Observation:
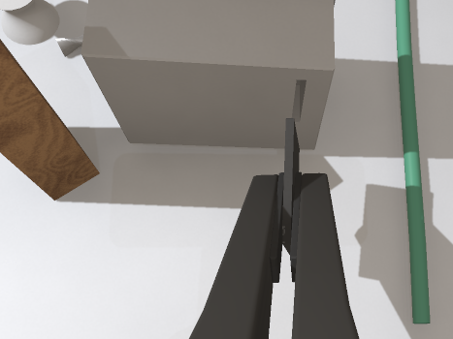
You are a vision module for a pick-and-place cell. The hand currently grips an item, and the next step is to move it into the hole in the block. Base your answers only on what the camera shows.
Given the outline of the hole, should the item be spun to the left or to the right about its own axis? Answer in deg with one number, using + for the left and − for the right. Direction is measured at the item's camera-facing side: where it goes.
-7
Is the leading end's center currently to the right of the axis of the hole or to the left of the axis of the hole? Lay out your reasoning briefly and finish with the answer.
Leading end at (293, 134), hole at (298, 102)
Gap along the axis ≈ 11.0 mm
Pushed straight in, it lands at (293, 98)
Its miss has a component of 4.8 px to the left
Scale that way ≈ 3.55 px/mm
Offset = 4.8 / 3.55 = 1.4 mm
=> Left
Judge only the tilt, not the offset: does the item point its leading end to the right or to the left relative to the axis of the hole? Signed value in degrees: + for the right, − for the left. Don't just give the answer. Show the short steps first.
Leading end at (293, 134)
30 mm back along its center line: (290, 242)
If it were straight, that would be at (292, 240)
The difference has a component of 2.7 px to the left
At about 3.85 px/mm, that's 2.7 / 3.85 = 0.7 mm
Its tail end leans asin(0.7 / 30) = 1° that way, so its leading end points to the right
=> 1
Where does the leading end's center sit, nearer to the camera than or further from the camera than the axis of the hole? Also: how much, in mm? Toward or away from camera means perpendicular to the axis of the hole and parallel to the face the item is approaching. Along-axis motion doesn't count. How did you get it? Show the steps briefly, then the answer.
Leading end at (293, 134), hole at (298, 102)
Gap along the axis ≈ 11.0 mm
Pushed straight in, it lands at (293, 98)
Its miss has a component of 4.1 px nearer to the camera
Scale that way ≈ 1.74 px/mm
Offset = 4.1 / 1.74 = 2.4 mm
=> 2.4 mm nearer
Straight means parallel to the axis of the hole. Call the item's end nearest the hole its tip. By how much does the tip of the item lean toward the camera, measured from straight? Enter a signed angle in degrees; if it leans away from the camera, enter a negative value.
6°
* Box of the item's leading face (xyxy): [285, 117, 299, 148]
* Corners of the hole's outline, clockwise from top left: (296, 79), (306, 80), (299, 122), (291, 121)
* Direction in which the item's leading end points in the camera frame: [0.01, -0.98, 0.20]
